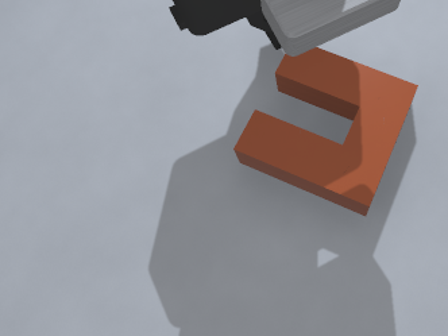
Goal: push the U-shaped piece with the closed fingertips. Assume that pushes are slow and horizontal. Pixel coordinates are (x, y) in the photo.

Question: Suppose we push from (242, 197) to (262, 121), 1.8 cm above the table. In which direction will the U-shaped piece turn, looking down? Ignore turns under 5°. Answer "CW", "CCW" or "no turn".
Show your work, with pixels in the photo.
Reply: In the photo, it goes mostly up.
The center of mass is at (334, 126).
The push's line passes left of the center of mass.
Pushing up, left of the center of mass, turns it clockwise.
Answer: CW
